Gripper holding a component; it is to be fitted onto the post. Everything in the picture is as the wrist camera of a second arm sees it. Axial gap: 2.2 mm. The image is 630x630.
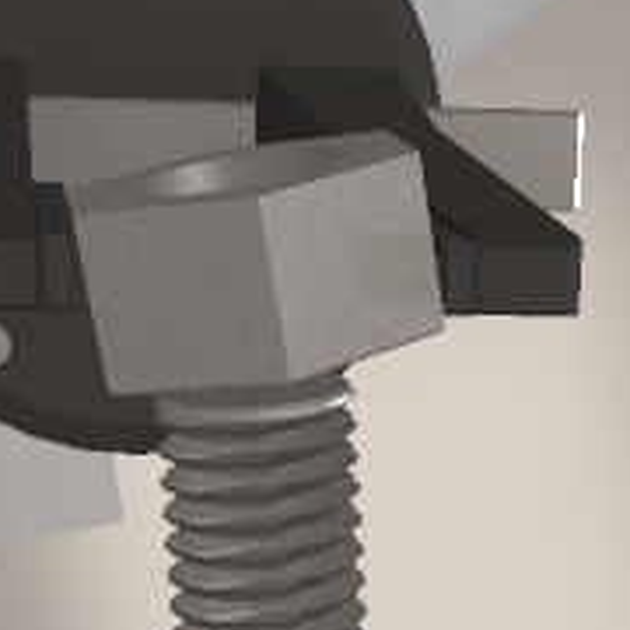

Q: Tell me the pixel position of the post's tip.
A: (254, 386)
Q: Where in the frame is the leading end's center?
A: (268, 345)
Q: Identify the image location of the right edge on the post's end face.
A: (352, 380)
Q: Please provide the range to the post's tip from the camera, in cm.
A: 12.6 cm
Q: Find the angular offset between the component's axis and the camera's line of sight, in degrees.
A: 78
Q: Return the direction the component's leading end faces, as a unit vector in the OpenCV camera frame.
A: [0.16, 0.93, 0.33]
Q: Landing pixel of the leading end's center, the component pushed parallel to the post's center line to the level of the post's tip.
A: (270, 382)
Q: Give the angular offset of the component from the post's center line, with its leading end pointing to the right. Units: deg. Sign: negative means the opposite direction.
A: 6
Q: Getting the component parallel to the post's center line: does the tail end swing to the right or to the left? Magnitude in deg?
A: 6° right
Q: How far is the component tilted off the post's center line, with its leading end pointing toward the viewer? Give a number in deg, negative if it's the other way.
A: -1
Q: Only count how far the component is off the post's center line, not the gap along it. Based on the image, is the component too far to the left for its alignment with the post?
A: No
